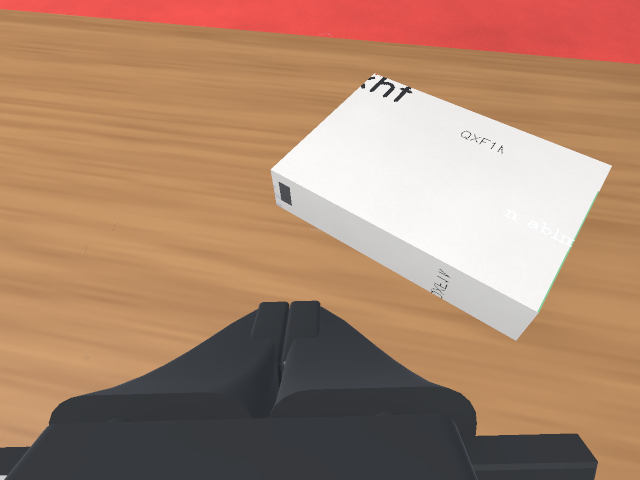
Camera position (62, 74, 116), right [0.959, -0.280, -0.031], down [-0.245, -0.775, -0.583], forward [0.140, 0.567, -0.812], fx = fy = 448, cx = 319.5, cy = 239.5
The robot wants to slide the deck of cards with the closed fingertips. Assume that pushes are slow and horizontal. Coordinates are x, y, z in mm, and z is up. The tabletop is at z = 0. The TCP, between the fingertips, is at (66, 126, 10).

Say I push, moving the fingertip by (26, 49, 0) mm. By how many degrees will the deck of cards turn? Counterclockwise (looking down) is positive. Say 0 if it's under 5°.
-25
